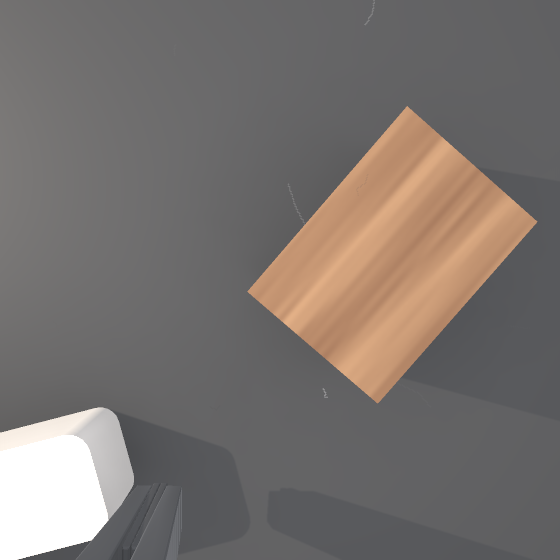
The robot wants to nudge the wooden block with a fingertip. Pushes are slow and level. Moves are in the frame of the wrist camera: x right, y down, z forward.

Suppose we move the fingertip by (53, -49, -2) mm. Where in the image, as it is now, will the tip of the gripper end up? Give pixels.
(387, 295)

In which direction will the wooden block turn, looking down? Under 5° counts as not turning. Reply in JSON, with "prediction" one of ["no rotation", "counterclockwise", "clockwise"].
{"prediction": "counterclockwise"}
